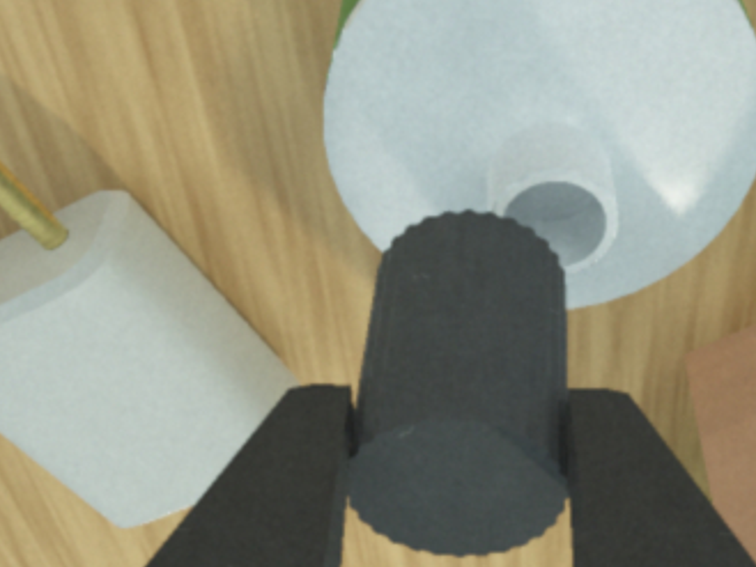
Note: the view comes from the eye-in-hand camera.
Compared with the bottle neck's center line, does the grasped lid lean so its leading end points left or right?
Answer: right
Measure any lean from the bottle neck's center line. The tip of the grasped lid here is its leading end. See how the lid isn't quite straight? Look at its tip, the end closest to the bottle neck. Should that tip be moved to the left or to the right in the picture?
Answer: Left
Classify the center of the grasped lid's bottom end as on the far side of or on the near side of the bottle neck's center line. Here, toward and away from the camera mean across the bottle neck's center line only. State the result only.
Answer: far side
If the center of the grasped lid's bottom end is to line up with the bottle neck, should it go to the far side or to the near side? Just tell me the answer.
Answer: near side
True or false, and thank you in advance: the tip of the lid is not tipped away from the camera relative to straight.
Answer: True
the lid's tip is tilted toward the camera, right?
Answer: yes
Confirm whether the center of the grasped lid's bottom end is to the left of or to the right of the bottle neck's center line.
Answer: left
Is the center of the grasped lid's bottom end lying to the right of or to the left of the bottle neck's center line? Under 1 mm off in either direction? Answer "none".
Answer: left
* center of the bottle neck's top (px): [553, 226]
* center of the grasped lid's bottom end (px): [471, 285]
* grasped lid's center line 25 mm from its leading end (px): [458, 465]
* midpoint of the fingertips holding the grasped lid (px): [460, 399]
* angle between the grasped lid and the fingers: 3.8°
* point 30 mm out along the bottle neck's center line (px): [570, 420]
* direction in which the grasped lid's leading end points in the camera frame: [0.02, -0.75, 0.67]
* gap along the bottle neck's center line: 6.9 mm
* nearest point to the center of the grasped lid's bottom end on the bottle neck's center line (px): [557, 264]
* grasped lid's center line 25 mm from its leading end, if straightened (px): [471, 457]
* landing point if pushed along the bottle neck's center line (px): [471, 247]
